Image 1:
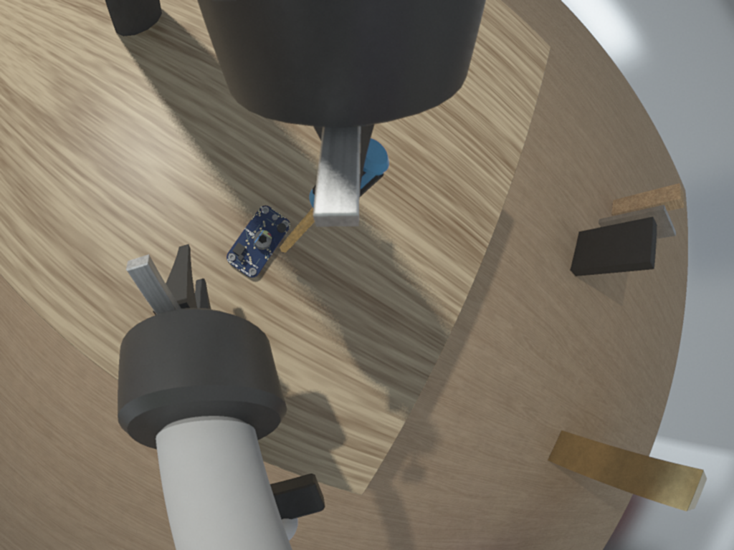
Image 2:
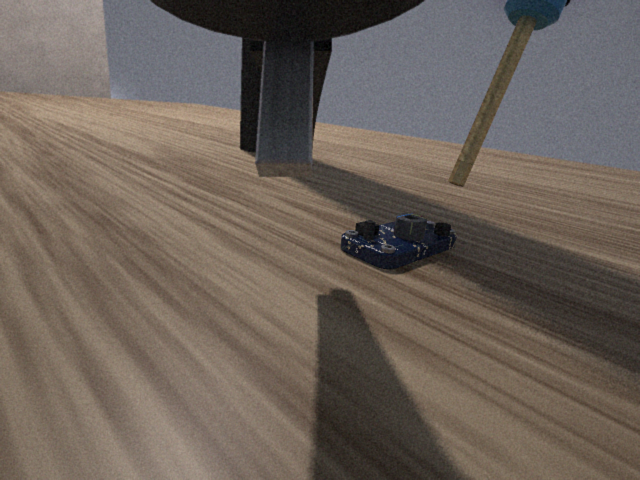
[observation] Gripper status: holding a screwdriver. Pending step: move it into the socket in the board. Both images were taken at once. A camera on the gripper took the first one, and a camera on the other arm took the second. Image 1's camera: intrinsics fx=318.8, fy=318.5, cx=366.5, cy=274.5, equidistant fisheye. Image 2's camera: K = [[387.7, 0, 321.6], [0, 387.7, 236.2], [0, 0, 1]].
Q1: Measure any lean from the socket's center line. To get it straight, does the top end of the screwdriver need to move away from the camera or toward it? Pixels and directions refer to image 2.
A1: Toward
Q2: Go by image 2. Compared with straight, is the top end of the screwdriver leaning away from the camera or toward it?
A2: Away
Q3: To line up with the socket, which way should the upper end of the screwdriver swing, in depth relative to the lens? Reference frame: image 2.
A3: Toward the lens
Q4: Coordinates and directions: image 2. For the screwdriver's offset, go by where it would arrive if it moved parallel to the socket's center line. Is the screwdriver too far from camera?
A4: No
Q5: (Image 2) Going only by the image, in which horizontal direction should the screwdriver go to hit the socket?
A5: Leftward
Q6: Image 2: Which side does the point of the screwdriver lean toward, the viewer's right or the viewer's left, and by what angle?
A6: The viewer's left, 13°
